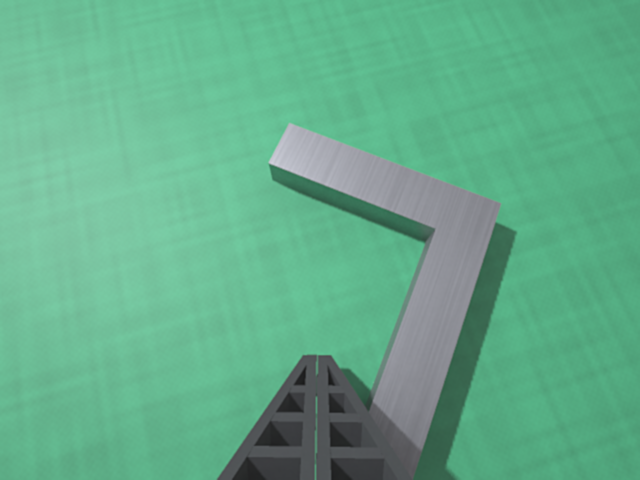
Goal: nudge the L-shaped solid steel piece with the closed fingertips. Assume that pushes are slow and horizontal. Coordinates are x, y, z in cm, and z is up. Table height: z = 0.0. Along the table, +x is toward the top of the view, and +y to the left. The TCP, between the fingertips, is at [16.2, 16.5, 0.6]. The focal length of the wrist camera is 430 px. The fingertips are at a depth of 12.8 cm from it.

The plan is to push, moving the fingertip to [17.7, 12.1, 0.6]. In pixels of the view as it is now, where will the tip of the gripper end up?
[462, 313]

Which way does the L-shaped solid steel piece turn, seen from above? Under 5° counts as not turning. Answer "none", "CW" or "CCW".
CCW

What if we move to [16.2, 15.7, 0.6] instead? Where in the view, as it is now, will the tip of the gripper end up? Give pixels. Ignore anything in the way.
[344, 364]

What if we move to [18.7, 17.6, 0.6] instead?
[281, 282]

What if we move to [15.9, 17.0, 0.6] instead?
[299, 374]
